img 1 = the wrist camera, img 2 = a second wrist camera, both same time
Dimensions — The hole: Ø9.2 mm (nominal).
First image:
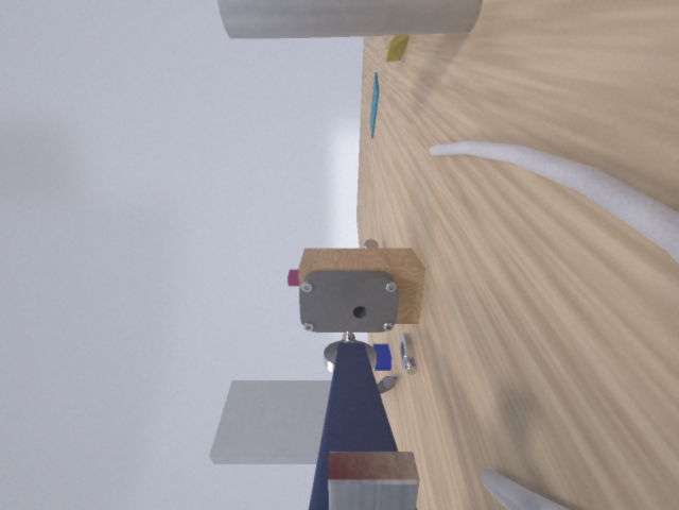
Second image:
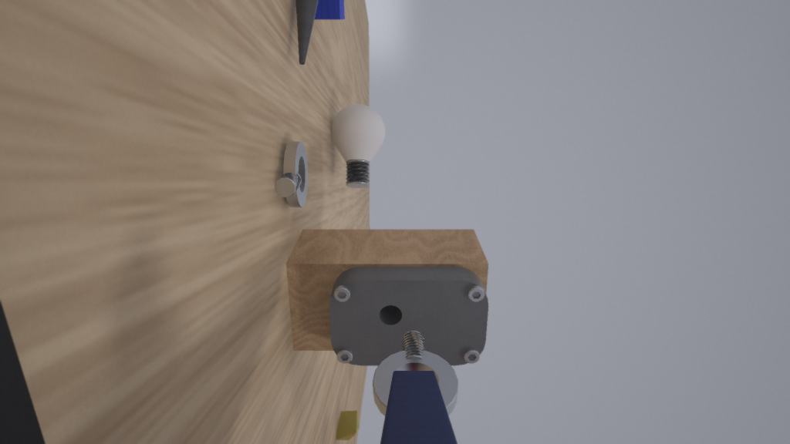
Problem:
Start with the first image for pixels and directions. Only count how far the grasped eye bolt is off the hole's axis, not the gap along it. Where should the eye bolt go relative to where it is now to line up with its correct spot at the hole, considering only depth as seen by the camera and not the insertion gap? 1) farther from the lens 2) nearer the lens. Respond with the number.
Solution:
2
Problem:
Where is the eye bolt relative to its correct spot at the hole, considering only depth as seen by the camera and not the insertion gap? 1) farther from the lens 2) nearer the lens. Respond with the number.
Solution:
1
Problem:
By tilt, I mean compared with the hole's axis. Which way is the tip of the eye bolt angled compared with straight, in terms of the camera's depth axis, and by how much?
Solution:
Away from the camera, 10°
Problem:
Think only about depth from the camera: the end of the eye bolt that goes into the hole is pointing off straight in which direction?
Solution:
Away from the camera
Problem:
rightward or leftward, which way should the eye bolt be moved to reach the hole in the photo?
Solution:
rightward
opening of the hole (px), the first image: (360, 312)
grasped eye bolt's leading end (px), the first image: (348, 337)
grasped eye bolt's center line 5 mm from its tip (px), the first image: (348, 341)
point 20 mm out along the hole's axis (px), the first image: (362, 331)
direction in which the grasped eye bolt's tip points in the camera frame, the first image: [0.00, -0.19, 0.98]
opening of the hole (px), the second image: (390, 315)
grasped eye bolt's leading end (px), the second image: (412, 338)
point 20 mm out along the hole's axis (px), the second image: (390, 344)
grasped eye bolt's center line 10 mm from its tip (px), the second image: (414, 359)
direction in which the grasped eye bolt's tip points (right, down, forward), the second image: [0.00, -0.50, 0.86]
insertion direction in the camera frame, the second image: [0.00, -0.35, 0.94]
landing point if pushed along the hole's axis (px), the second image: (410, 307)
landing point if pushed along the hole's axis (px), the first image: (347, 316)
